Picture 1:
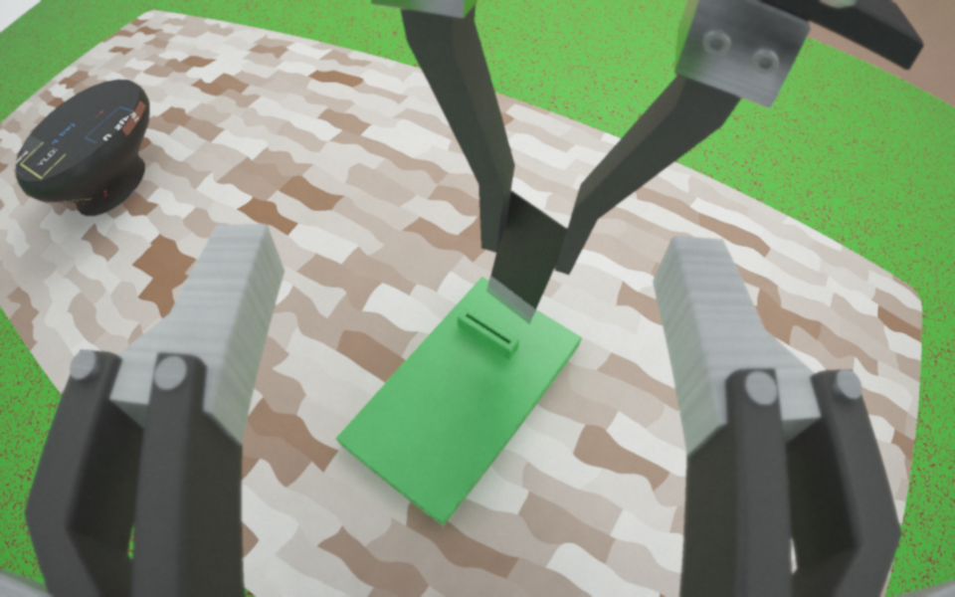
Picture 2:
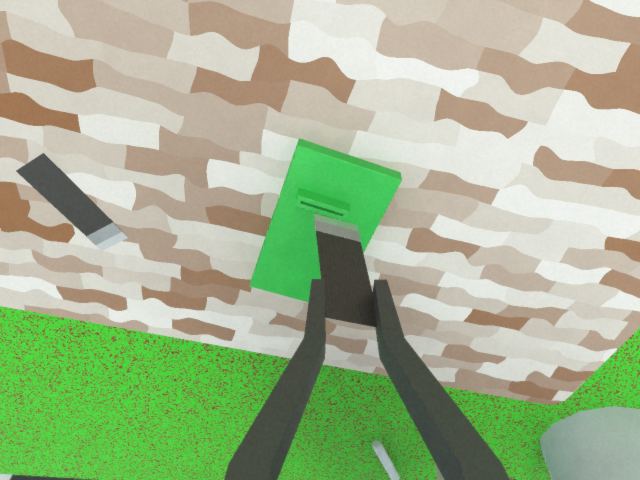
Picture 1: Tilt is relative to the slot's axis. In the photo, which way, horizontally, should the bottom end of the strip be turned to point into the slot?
Right

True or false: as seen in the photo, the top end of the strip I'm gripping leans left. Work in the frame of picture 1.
False

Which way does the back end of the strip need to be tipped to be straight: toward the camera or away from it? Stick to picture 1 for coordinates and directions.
The back end needs to be tipped away from the camera.

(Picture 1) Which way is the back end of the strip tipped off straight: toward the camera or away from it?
The back end is tipped toward the camera.

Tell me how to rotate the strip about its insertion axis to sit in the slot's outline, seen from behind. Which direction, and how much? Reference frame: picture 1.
Counterclockwise, 2 degrees

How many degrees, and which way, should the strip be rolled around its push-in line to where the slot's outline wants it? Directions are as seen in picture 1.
2° counterclockwise.

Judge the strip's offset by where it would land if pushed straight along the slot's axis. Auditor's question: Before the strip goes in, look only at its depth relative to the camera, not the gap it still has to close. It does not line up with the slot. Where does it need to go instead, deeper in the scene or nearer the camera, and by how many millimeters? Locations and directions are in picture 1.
Nearer the camera, 2 mm

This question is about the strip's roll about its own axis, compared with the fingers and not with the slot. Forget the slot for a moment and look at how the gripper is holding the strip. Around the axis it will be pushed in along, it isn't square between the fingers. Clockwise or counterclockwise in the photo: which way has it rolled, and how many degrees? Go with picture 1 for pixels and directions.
clockwise, 20 degrees

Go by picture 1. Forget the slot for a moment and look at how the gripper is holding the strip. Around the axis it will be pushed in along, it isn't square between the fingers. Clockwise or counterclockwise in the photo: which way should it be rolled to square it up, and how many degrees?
counterclockwise, 20 degrees

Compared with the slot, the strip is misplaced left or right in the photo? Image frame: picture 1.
Right
